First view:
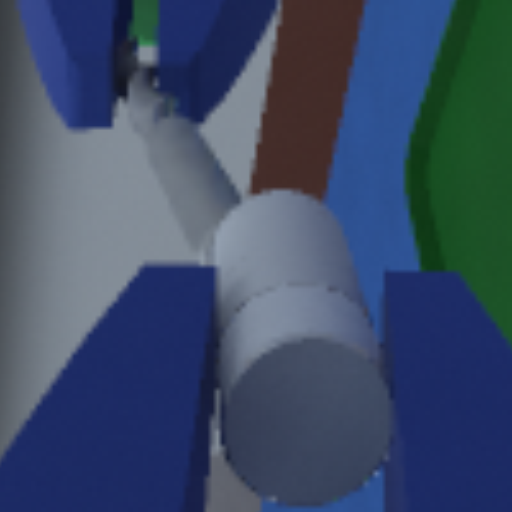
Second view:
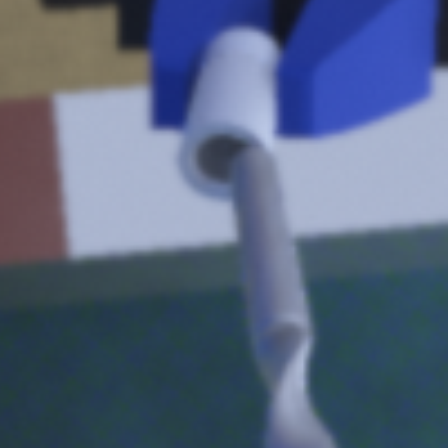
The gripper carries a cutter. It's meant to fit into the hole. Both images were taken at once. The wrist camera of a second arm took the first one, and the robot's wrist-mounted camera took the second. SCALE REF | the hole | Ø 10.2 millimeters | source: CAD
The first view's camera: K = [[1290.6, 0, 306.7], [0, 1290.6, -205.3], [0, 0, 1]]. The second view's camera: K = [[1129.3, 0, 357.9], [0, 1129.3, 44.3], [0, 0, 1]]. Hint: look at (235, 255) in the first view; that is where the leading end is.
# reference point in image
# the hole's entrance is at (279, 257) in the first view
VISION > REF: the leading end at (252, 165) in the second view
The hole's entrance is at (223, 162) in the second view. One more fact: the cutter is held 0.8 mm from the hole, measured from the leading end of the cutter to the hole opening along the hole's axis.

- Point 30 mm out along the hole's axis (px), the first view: (265, 174)
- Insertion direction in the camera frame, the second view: [0.00, -0.45, 0.89]
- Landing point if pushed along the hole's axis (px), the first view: (235, 258)
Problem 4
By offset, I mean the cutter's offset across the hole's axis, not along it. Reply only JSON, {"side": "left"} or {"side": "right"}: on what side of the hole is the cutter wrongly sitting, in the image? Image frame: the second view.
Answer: {"side": "right"}
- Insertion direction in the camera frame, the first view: [0.09, 0.04, -1.00]
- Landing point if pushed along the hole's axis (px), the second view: (253, 163)
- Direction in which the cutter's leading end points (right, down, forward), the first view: [0.27, 0.04, -0.96]
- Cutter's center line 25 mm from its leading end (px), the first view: (196, 186)
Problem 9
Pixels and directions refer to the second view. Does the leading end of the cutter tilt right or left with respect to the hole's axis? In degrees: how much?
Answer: 10.1 degrees left
